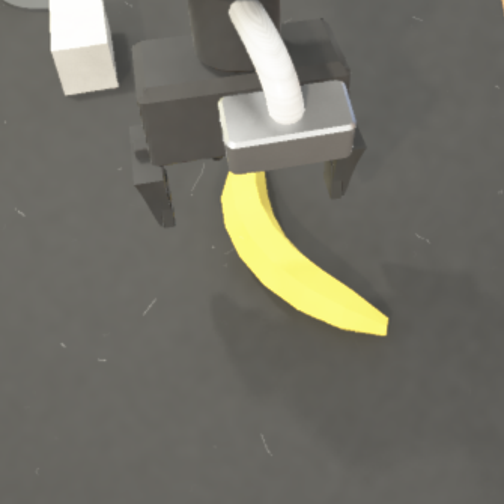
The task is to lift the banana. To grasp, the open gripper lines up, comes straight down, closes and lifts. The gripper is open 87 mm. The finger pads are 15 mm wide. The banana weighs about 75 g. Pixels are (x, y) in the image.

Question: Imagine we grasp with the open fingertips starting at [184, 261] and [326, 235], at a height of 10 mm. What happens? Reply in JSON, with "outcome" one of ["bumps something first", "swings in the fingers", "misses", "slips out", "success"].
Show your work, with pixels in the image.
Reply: Way in: clear.
The fingers overlap it by 16 mm from their tips.
Width at the pads: 34 mm
Once gripped, the pads press on it about 5° from head-on.
Weight: about 75 g
Center of mass: [275, 241], 8 mm horizontally from the middle of where it's gripped
The pads can hold that.
Answer: {"outcome": "success"}
